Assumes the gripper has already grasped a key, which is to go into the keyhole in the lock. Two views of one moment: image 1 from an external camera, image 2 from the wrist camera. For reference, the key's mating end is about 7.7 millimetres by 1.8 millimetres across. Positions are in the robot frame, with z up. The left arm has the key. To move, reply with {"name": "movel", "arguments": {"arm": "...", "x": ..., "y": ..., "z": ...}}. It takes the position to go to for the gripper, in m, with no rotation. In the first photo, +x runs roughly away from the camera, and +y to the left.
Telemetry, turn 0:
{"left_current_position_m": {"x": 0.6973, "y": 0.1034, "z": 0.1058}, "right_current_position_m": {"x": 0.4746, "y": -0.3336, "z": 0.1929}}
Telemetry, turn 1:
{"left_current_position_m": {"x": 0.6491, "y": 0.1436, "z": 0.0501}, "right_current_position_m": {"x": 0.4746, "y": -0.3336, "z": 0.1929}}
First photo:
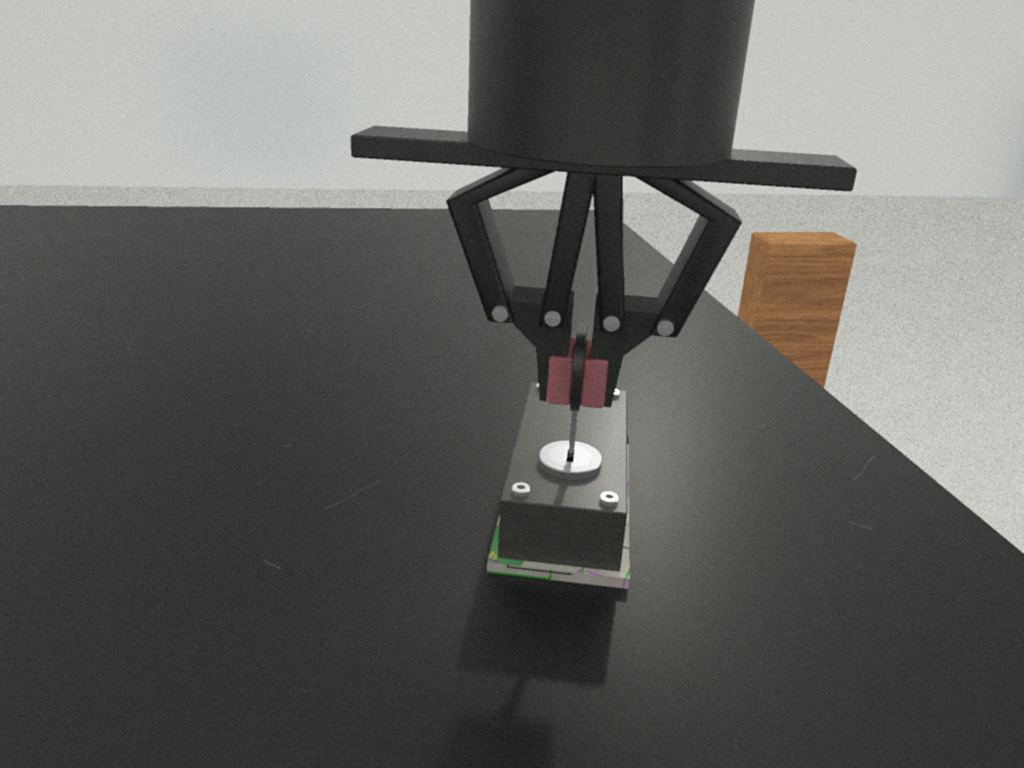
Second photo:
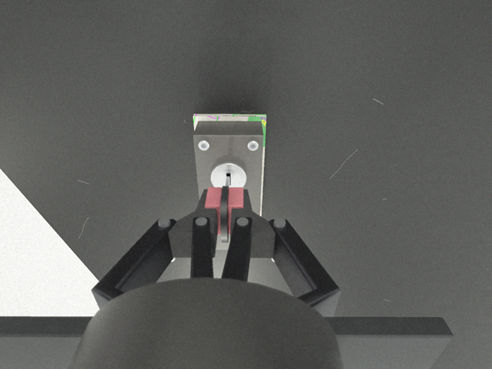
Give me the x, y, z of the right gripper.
{"x": 0.4746, "y": -0.3336, "z": 0.1929}
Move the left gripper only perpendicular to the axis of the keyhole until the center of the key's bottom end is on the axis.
{"name": "movel", "arguments": {"arm": "left", "x": 0.6491, "y": 0.1438, "z": 0.0501}}
